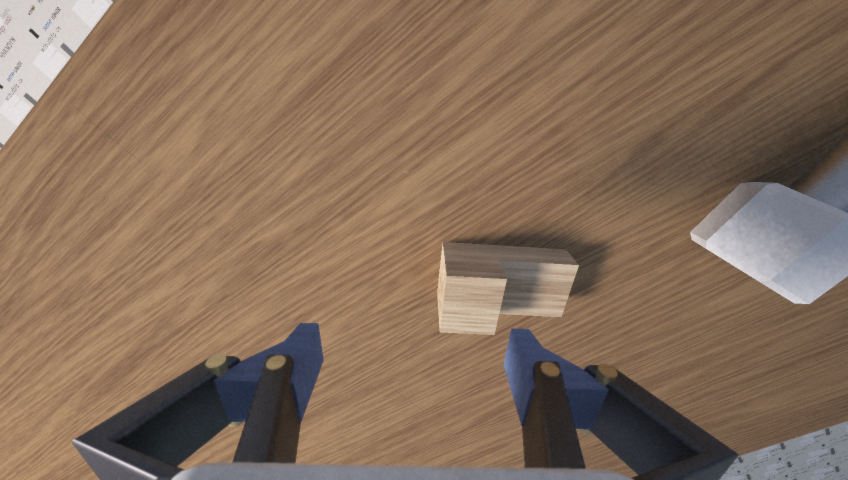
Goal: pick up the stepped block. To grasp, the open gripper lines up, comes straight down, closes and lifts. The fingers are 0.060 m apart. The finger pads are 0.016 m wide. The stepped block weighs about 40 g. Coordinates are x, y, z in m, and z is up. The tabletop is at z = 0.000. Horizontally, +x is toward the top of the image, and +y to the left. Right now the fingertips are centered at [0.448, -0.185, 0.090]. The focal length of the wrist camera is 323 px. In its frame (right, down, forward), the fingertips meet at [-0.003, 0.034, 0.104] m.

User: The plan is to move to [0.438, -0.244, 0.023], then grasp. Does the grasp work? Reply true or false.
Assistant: false
